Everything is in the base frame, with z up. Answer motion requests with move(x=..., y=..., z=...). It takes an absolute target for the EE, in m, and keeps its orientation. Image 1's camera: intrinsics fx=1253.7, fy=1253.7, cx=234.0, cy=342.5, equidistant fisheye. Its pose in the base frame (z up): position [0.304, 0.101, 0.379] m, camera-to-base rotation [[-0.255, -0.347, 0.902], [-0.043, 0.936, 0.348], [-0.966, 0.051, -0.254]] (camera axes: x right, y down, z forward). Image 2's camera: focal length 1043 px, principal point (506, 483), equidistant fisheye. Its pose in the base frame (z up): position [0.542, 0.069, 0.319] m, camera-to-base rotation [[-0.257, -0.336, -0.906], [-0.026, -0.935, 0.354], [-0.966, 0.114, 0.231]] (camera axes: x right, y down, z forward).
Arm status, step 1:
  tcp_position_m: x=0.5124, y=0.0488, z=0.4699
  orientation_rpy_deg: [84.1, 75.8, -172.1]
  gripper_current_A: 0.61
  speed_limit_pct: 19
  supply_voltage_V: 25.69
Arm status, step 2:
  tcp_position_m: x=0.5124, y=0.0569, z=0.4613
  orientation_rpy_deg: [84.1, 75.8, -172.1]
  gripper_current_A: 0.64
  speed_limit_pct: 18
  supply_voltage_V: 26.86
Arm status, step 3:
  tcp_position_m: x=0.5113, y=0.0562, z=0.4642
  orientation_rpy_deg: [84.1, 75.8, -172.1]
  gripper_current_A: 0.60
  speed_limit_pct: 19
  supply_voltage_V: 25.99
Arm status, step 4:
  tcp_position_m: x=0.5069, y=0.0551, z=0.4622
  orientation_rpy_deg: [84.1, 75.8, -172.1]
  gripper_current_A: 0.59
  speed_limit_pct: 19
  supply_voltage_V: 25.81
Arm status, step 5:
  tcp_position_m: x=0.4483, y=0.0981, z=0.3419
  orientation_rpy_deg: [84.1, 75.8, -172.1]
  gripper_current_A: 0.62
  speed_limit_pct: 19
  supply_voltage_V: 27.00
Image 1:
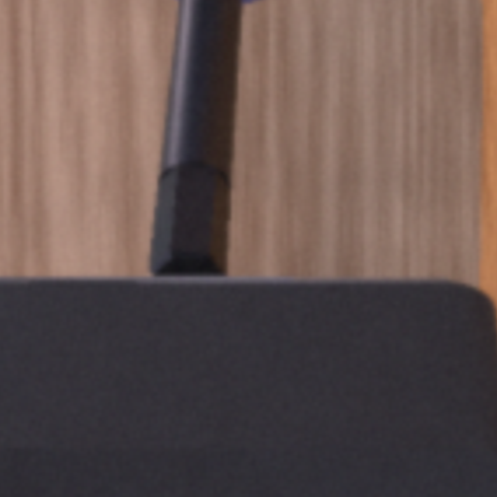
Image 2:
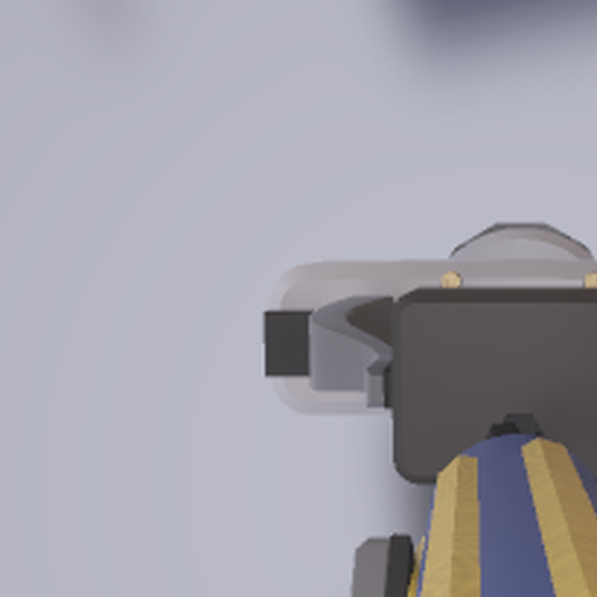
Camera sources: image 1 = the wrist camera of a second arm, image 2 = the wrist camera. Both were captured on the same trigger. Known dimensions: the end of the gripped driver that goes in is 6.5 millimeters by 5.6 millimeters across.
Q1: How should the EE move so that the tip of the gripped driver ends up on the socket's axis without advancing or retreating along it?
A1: move(x=0.4477, y=0.0980, z=0.3396)
